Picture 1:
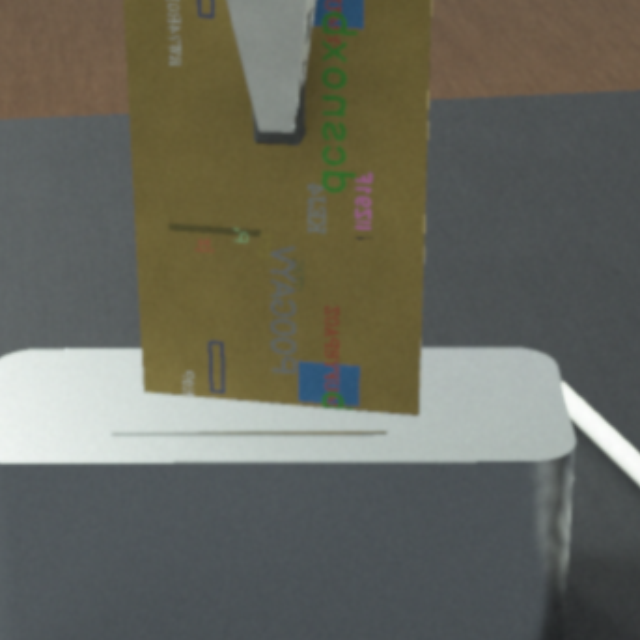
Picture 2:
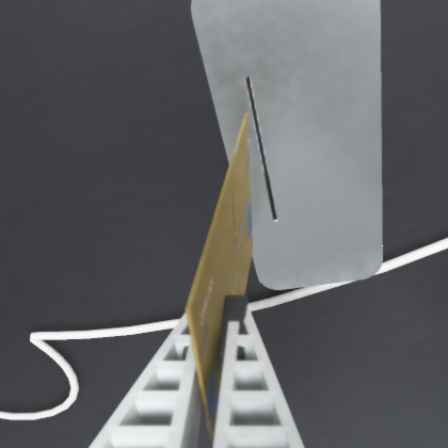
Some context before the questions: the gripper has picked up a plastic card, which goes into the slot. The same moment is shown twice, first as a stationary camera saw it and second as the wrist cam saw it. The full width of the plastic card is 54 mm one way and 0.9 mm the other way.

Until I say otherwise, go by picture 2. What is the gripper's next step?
Tilt the plastic card's tail end 5° to the right, pivoting on its tip. Turn it 10° anticlockwise, as seen from its tail end. Move the plastic card 4.2 mm to the right and 7.7 mm toward the viewer. Then guide it straight in.
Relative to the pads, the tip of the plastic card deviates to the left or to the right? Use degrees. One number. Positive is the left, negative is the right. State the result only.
-5
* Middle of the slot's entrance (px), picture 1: (248, 433)
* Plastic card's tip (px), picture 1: (280, 403)
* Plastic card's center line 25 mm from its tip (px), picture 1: (278, 288)
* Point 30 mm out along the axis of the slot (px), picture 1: (245, 292)
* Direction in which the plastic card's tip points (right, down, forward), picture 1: [0.01, 0.84, 0.54]
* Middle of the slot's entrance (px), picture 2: (263, 157)
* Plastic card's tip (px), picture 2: (249, 189)
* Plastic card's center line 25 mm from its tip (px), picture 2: (239, 231)
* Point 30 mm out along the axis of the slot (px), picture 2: (261, 202)
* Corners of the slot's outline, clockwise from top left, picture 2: (246, 81), (250, 81), (276, 218), (273, 218)
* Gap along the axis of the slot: 9.2 mm
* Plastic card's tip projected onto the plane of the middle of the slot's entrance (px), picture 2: (250, 175)
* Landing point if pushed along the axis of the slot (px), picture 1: (280, 446)
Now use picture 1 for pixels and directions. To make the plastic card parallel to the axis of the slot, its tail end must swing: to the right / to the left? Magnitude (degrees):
0°
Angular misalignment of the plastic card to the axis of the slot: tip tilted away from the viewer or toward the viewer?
Away
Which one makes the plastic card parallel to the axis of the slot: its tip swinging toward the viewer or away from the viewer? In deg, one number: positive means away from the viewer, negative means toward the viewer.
-5
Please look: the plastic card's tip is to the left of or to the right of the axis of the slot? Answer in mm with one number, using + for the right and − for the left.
+6.3
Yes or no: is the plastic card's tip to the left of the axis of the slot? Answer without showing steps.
No
